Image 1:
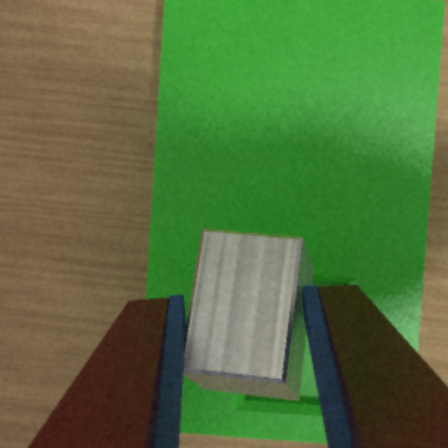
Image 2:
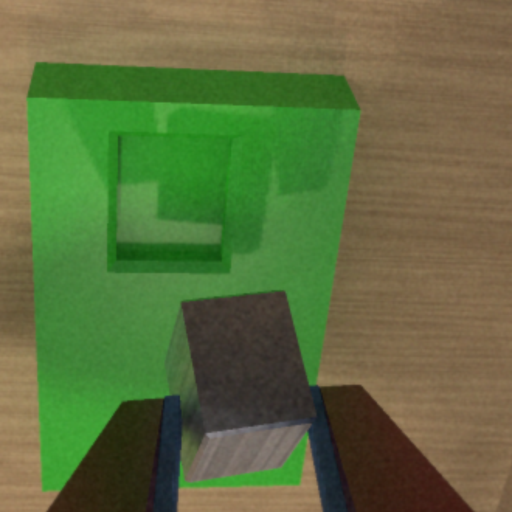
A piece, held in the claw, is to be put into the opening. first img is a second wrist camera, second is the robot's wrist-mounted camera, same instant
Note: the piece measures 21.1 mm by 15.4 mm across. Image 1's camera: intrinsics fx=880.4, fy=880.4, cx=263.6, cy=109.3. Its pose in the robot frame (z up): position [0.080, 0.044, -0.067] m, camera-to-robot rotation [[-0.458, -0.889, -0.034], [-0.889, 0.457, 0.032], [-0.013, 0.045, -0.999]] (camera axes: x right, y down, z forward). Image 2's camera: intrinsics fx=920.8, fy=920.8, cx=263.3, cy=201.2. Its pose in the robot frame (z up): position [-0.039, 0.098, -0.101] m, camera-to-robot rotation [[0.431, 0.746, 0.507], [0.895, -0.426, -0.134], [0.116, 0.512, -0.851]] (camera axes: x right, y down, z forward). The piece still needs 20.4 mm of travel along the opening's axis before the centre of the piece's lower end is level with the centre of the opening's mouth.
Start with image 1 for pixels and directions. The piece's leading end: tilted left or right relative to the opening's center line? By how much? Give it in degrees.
7° right

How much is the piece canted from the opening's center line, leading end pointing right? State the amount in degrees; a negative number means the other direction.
7

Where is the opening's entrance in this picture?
[296, 344]

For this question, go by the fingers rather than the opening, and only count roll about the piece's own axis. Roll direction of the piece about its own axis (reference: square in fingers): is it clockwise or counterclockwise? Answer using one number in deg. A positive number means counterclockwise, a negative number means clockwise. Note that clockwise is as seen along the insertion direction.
-12

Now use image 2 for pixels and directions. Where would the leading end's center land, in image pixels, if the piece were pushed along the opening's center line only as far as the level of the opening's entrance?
[212, 249]

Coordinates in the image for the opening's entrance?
[172, 206]

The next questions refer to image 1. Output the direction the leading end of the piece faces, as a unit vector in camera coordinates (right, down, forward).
[0.13, 0.42, 0.90]

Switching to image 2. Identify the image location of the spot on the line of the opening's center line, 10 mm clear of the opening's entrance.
[174, 239]

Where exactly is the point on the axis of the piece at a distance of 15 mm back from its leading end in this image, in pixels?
[241, 419]

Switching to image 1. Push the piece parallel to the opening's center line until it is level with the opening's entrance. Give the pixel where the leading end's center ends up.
[262, 297]

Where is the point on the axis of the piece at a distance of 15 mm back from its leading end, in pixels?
[246, 309]

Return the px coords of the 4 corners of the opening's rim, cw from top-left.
[253, 278], [349, 285], [340, 410], [244, 403]

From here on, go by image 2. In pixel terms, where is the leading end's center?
[221, 324]

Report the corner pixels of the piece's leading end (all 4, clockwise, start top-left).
[183, 300], [279, 289], [253, 345], [167, 356]

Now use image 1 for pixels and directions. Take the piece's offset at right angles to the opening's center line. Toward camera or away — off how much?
9.1 mm toward the camera.

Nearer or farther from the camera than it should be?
nearer

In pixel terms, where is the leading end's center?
[260, 329]

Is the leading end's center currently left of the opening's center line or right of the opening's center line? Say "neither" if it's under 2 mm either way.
left

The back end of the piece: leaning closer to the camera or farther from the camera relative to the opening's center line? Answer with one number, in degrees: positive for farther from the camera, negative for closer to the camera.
-28

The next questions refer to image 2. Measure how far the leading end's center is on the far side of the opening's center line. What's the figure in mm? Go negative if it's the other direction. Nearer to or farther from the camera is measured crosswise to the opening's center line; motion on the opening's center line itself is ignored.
9.3

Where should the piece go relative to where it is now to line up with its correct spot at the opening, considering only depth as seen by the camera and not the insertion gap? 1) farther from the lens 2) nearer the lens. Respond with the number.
2

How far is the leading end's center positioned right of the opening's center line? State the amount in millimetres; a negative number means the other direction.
5.9
